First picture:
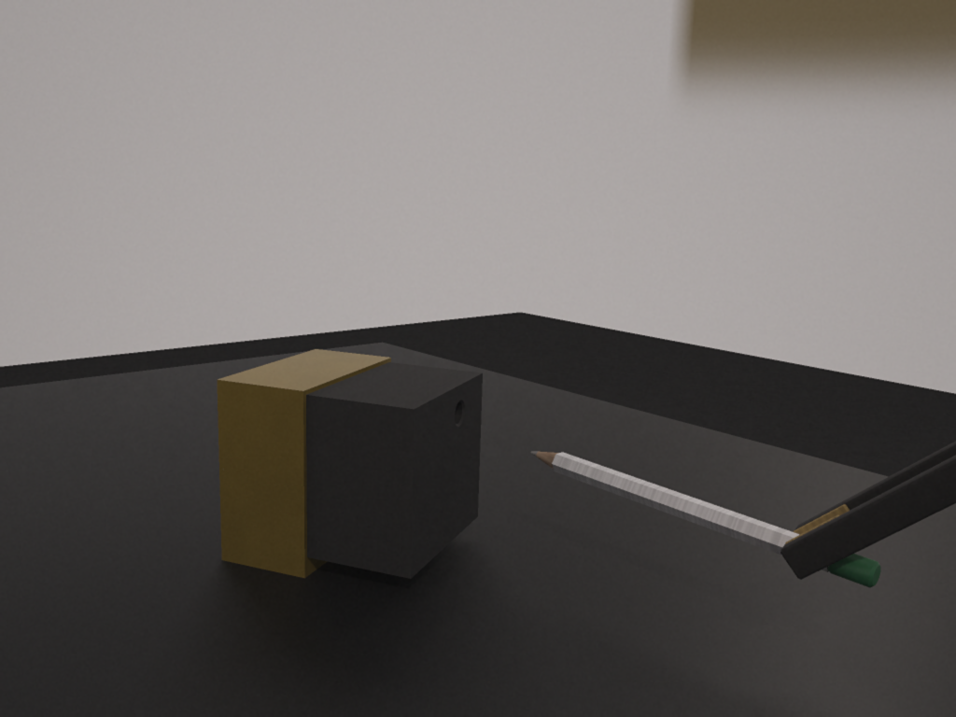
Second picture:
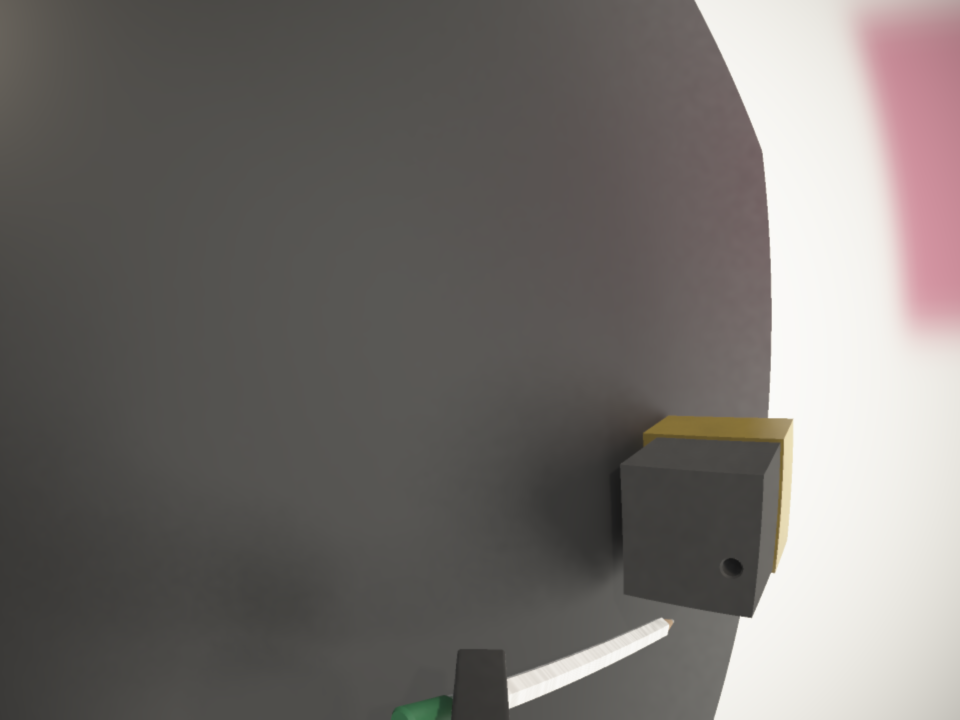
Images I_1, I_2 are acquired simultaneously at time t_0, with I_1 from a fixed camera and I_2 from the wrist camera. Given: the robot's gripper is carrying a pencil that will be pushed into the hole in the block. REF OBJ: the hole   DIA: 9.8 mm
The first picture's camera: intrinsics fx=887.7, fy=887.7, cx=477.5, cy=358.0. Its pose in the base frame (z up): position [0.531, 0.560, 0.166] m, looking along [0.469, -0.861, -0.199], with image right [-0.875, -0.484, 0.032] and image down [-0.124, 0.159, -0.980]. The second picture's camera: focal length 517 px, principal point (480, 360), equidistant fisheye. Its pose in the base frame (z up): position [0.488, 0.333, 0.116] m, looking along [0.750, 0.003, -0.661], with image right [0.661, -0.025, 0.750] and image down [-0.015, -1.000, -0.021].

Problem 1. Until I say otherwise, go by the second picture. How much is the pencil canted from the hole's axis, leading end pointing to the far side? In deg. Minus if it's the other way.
19

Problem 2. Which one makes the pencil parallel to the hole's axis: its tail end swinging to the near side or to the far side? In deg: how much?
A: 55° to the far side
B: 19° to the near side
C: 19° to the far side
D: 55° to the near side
C

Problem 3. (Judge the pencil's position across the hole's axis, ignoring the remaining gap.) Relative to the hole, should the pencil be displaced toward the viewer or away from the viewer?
Toward the viewer

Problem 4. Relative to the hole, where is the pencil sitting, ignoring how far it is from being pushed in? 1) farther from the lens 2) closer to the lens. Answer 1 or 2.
1

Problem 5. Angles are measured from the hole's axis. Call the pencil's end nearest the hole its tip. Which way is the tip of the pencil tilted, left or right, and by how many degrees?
Right, 11 degrees

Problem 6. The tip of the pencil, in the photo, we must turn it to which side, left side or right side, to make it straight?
left
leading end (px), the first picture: (531, 452)
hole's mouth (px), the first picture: (459, 413)
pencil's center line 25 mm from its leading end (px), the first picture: (576, 468)
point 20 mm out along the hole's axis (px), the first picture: (503, 418)
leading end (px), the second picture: (673, 620)
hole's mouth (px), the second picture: (731, 568)
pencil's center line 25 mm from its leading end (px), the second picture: (650, 632)
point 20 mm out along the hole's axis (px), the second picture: (719, 590)
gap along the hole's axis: 28.8 mm
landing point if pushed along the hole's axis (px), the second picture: (695, 588)
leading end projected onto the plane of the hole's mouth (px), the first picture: (471, 443)

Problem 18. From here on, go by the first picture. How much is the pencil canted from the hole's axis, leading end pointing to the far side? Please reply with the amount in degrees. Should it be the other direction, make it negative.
20
